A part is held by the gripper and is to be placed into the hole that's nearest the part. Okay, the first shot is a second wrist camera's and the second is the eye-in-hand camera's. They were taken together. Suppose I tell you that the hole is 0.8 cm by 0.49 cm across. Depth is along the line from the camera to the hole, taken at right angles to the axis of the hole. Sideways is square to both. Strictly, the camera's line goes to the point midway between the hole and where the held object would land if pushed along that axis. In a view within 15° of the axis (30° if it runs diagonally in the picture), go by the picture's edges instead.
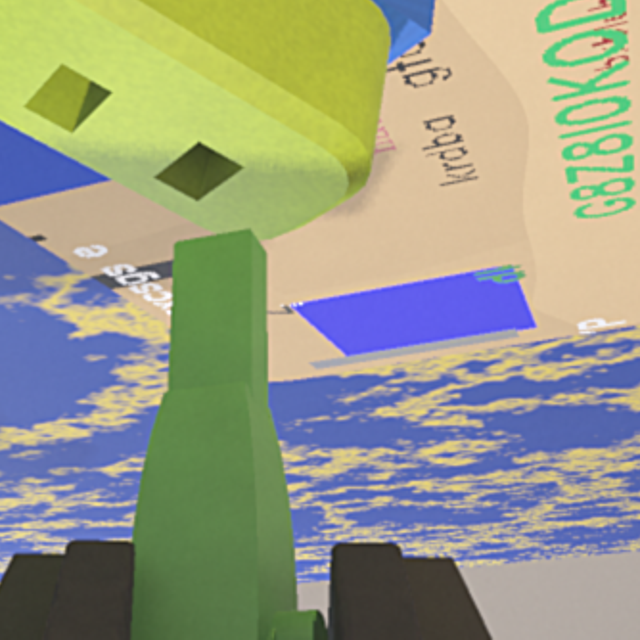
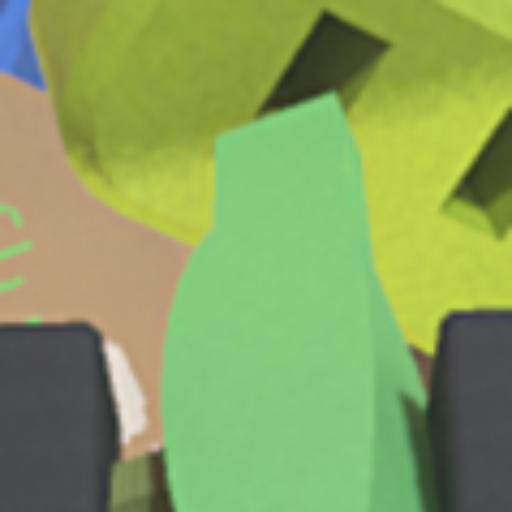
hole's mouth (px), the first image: (198, 172)
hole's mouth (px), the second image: (321, 83)
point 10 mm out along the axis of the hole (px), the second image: (363, 160)
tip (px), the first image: (220, 245)

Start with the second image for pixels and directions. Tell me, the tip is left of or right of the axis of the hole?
left
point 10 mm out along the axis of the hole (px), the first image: (172, 267)
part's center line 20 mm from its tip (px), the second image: (297, 319)
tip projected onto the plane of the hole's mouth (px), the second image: (261, 89)

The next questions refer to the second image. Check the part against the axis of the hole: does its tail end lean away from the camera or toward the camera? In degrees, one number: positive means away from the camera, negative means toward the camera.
-7

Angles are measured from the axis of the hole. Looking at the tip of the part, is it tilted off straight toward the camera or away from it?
Away
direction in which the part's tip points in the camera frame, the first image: [0.01, -0.84, 0.54]

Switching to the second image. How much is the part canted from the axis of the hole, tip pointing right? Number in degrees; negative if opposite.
9

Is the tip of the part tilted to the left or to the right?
The tip is tilted to the right.
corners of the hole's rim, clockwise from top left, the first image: (153, 177), (198, 141), (244, 167), (197, 201)
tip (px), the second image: (287, 143)

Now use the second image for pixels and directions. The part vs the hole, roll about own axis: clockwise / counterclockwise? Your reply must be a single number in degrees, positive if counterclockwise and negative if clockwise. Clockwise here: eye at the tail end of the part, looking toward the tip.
-36
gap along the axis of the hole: 7 mm
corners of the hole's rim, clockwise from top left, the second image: (323, 8), (393, 44), (319, 155), (250, 122)
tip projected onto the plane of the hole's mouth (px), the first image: (236, 179)
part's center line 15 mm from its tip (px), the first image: (217, 414)

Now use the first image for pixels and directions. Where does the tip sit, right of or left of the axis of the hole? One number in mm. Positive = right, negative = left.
3

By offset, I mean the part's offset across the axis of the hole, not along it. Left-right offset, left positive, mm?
-3 mm
